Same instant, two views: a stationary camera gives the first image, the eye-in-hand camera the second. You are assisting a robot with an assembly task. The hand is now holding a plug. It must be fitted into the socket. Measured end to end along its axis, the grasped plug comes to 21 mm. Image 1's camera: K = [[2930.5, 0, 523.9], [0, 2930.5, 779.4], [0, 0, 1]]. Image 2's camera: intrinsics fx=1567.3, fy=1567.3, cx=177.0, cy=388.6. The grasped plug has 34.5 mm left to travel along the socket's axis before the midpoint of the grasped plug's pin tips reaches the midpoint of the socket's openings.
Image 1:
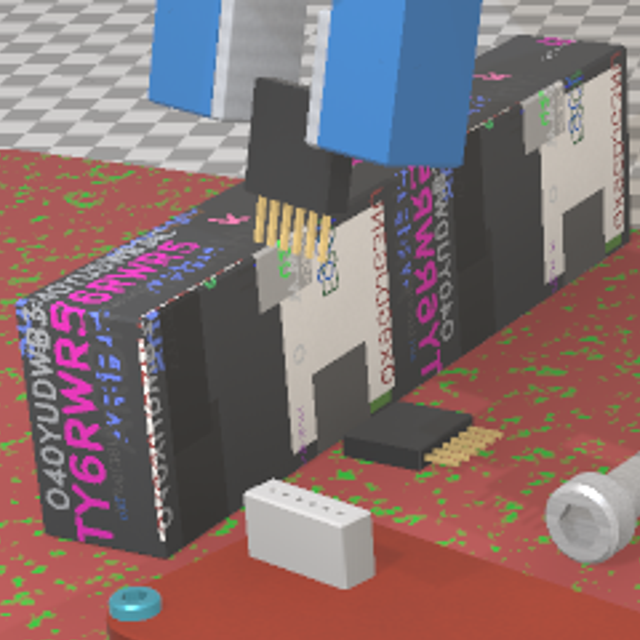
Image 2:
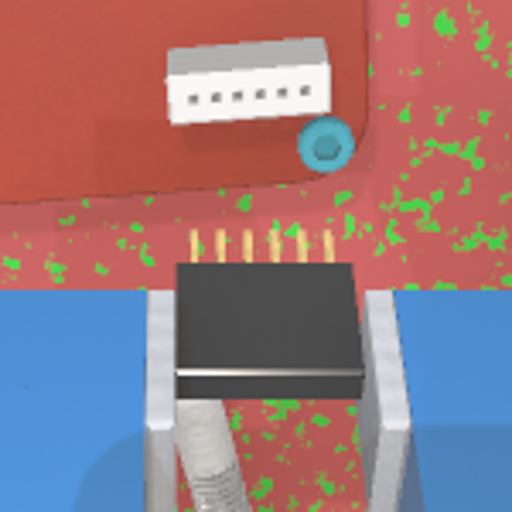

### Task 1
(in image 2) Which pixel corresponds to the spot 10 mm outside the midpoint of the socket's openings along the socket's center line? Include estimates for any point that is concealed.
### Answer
(251, 128)

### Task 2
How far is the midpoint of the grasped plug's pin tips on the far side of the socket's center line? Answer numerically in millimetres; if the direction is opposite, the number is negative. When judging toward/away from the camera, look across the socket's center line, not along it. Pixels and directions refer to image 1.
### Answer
+1

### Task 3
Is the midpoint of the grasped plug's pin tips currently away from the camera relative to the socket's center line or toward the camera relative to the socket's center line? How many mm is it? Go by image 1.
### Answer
Away, 1 mm

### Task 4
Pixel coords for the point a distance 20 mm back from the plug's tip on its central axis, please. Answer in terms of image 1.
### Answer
(306, 93)

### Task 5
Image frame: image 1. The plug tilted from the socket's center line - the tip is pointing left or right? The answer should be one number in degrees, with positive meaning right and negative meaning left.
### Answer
-10.6

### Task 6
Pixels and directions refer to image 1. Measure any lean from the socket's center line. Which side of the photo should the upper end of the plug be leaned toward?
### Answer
The left.

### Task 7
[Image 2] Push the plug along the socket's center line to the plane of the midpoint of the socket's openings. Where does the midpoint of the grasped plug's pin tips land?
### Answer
(250, 101)

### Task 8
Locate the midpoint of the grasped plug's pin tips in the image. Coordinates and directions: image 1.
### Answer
(289, 251)

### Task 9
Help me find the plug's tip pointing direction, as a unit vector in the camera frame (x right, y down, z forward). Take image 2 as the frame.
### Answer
[0.00, -0.71, 0.70]

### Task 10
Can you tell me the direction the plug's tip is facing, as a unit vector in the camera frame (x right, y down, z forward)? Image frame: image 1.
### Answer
[-0.13, 0.94, 0.32]

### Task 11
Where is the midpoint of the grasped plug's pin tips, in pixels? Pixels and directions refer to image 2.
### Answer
(260, 233)

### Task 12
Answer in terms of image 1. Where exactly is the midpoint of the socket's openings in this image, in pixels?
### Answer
(306, 500)

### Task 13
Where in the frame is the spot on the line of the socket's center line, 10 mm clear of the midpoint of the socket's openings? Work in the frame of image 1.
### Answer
(300, 431)

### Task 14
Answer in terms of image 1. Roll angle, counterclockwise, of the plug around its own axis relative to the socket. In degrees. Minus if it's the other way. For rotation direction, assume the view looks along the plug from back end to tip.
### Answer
-5.0

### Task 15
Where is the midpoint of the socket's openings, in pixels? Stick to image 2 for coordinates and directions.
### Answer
(249, 95)

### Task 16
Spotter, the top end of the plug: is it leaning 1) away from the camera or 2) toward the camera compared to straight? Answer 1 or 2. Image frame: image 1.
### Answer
1

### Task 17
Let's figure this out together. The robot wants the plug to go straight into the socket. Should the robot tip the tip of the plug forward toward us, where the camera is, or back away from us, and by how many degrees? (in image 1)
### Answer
Back away from us, 9.4 degrees.

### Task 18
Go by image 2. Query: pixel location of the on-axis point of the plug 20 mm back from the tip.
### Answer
(269, 381)

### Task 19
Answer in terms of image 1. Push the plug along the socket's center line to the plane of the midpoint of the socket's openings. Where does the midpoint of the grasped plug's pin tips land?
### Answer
(309, 498)

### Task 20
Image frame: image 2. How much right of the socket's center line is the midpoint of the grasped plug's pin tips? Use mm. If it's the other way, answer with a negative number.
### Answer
0

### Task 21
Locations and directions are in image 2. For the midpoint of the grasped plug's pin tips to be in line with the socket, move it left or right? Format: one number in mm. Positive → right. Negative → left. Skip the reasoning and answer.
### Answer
0
